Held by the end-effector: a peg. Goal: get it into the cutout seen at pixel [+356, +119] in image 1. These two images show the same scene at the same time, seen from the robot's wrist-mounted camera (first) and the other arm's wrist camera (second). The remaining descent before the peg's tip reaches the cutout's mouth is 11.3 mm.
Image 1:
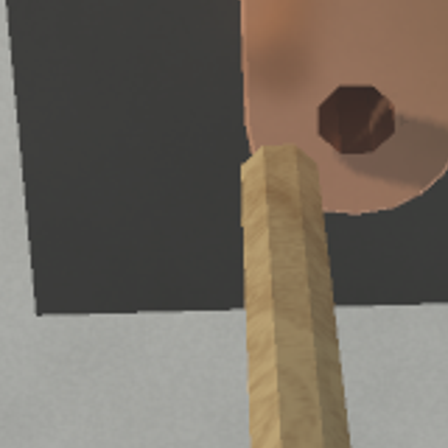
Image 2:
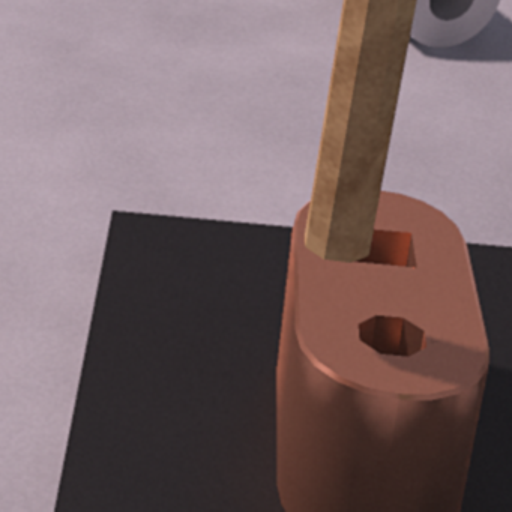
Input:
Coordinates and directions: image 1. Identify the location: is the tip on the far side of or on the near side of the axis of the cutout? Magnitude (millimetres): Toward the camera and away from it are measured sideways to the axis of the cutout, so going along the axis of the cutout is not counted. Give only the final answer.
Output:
0.3 mm to the near side
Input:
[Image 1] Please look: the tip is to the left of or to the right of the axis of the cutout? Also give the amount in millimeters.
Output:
7.3 mm left
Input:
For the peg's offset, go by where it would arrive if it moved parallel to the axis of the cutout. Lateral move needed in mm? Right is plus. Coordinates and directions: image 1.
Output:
7.3 mm
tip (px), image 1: (279, 178)
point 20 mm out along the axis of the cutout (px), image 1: (365, 228)
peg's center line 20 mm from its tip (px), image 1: (288, 303)
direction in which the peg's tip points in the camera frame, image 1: [-0.07, -0.38, 0.92]
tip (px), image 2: (336, 244)
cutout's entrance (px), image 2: (392, 335)
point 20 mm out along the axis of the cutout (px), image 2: (415, 182)
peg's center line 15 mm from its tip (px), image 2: (357, 124)
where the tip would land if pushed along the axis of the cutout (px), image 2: (325, 328)
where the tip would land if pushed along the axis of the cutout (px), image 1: (279, 120)
